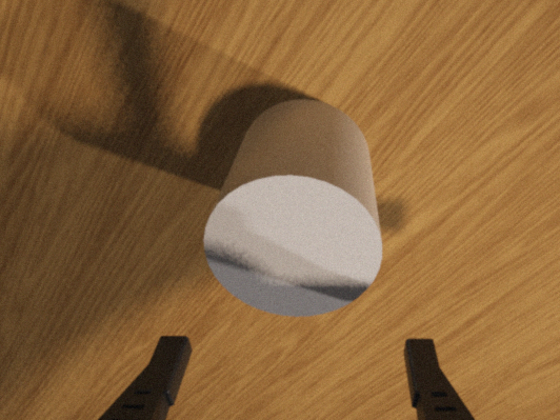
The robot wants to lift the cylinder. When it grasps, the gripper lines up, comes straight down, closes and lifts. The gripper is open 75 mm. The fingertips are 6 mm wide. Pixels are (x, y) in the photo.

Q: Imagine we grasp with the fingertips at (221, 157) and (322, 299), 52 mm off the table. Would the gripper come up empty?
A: No.
